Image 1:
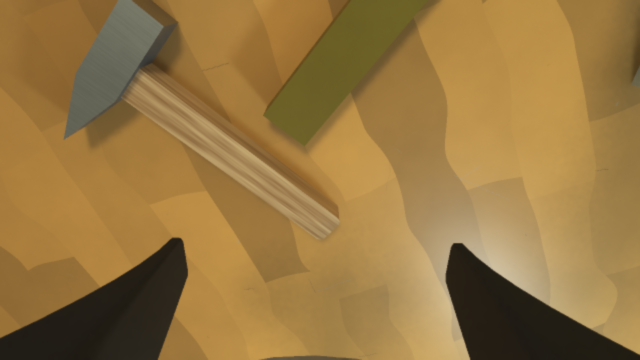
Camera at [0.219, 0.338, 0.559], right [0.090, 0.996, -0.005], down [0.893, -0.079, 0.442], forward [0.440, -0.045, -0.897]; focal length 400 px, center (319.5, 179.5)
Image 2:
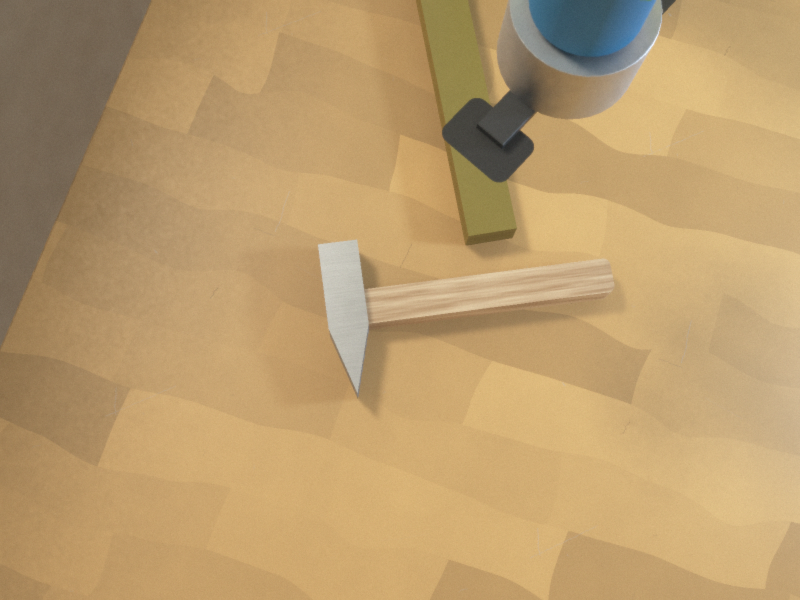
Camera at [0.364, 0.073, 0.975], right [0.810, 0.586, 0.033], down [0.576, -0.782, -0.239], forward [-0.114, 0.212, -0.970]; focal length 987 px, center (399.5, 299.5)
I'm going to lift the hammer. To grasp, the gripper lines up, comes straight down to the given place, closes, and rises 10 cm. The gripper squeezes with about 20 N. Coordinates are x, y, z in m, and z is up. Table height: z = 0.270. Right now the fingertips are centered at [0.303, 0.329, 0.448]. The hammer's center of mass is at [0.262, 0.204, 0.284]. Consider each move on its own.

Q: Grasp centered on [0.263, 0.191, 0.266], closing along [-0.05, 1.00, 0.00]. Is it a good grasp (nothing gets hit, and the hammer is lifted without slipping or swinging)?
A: No.

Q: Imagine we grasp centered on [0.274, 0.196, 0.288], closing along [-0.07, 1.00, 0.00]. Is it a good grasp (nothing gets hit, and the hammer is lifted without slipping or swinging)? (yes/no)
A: no
